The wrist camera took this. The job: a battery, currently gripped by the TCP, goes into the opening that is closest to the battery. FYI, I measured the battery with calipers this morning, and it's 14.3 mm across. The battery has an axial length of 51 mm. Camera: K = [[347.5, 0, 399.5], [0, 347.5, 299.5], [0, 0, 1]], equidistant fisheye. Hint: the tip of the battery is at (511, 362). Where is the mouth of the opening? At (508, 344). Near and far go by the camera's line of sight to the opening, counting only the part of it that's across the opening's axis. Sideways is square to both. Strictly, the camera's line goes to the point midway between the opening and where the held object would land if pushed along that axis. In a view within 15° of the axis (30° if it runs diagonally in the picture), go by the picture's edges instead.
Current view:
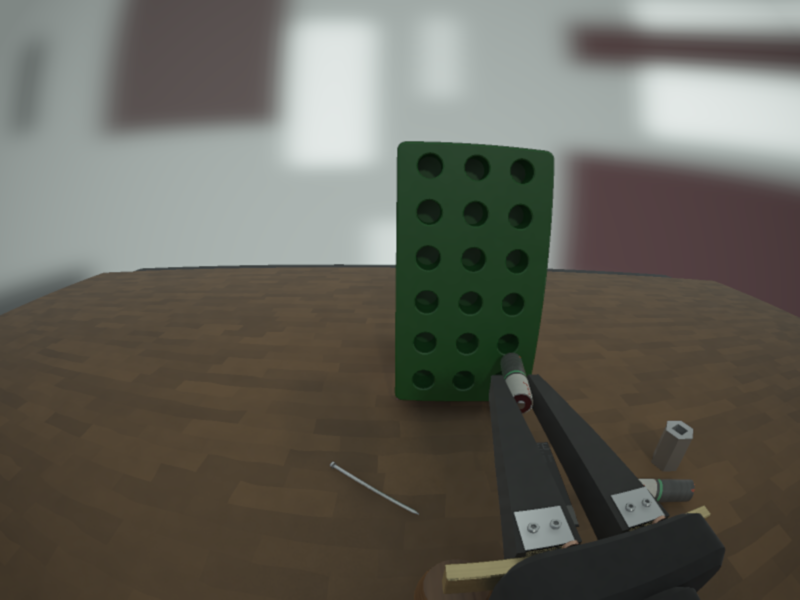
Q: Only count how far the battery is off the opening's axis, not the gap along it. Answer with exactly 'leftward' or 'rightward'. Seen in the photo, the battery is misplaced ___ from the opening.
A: leftward
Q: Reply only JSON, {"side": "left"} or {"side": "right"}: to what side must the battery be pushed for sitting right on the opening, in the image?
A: {"side": "right"}
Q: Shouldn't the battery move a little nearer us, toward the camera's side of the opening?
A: Yes
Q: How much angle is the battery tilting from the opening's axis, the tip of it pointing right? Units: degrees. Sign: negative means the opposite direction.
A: 6
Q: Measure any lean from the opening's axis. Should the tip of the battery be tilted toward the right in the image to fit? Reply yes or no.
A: no
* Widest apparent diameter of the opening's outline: 22 px
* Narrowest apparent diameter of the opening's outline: 19 px
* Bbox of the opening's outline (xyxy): [497, 334, 519, 354]
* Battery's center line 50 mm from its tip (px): (520, 404)
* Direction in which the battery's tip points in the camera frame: [0.18, -0.29, 0.94]
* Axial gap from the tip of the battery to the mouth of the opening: 9.6 mm
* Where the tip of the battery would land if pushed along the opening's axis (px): (507, 355)
